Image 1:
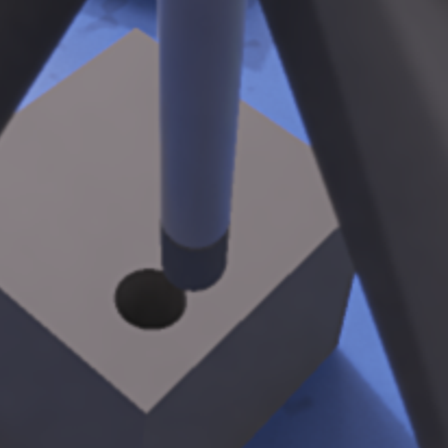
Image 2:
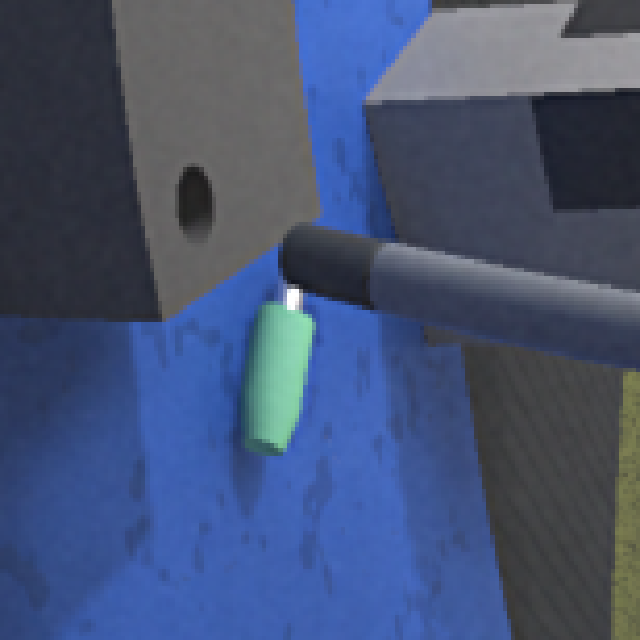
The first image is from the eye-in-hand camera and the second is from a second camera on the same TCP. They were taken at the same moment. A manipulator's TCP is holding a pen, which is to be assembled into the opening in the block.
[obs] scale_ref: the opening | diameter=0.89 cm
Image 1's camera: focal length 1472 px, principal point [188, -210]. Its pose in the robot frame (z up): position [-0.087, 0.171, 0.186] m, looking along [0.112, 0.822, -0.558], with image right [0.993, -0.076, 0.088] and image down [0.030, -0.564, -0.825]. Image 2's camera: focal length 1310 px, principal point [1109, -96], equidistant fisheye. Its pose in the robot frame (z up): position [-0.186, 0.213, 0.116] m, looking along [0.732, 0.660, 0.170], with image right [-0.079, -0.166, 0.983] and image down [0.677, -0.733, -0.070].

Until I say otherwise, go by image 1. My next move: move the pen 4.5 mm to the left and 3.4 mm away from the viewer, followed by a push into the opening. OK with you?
Not yet. Swing the pen's back end 3° to the right and 17° away from the viewer, pivoting on its leading end. Then make that move, and push it straight in.
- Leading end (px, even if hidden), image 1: [193, 262]
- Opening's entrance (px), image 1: [150, 298]
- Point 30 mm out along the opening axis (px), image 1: [170, 128]
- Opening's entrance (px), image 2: [195, 205]
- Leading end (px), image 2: [294, 254]
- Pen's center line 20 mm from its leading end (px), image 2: [437, 290]
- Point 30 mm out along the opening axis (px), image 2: [429, 200]
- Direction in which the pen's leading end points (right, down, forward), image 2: [-0.99, -0.07, 0.09]
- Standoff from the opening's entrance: 12.2 mm
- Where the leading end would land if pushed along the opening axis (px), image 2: [203, 254]
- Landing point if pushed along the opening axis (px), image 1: [184, 327]

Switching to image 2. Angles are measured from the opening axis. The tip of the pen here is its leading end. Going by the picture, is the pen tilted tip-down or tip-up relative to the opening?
tip-up
